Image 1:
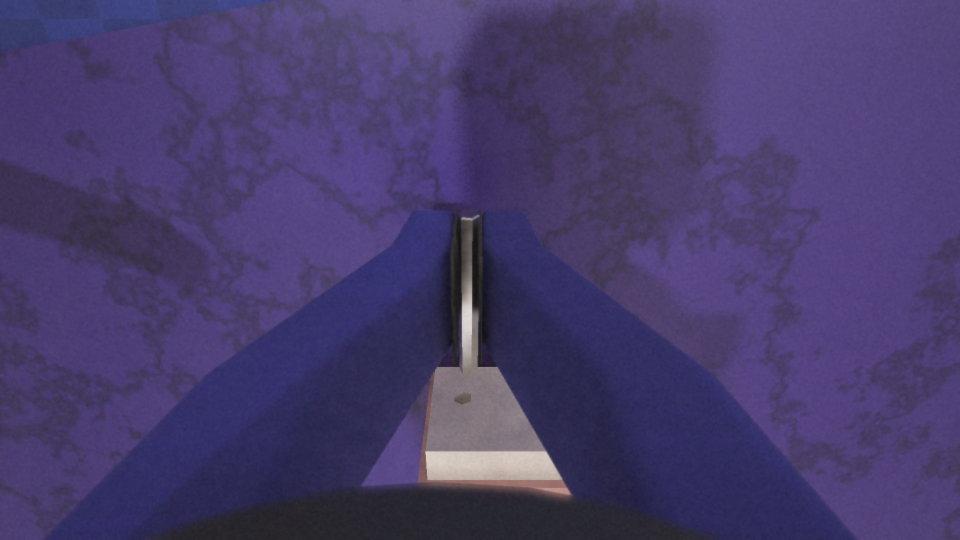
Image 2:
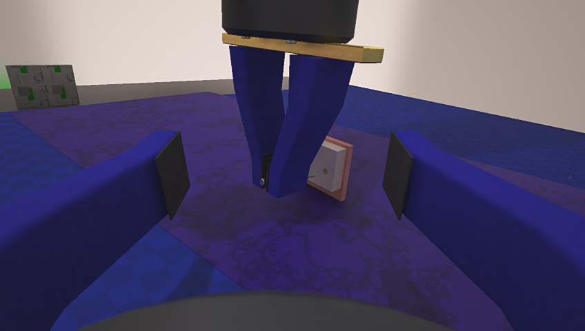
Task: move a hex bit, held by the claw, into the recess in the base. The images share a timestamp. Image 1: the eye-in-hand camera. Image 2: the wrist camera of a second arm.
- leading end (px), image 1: (468, 370)
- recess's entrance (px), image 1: (462, 397)
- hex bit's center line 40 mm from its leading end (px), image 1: (468, 228)
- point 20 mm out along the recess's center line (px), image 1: (461, 332)
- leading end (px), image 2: (314, 173)
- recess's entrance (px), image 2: (325, 171)
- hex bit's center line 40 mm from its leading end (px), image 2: (266, 181)
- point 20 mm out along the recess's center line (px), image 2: (304, 179)
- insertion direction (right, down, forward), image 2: [0.74, -0.22, 0.64]
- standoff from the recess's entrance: 9.1 mm
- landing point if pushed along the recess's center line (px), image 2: (323, 170)
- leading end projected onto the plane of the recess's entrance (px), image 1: (468, 398)

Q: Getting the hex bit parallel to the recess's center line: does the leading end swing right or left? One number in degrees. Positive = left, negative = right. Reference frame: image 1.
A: -0.5

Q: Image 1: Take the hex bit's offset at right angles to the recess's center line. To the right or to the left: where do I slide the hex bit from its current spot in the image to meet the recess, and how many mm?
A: To the left, 1.6 mm

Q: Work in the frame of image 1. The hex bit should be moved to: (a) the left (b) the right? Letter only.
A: a

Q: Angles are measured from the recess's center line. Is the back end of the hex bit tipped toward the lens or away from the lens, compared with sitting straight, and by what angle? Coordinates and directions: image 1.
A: Toward the lens, 7.4°

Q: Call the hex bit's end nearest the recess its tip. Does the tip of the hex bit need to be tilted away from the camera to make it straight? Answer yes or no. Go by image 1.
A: no

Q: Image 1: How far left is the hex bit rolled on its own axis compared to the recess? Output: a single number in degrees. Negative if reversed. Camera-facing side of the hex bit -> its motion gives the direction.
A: -19.8

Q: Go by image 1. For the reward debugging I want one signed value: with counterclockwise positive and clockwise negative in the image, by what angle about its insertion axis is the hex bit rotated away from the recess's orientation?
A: 19.8°

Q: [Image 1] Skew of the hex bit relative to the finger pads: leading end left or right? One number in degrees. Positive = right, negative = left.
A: -0.8

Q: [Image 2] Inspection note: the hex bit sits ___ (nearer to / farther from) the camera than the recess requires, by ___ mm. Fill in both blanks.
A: Farther from, 1.1 mm

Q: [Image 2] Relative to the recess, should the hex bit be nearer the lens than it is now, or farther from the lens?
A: Nearer
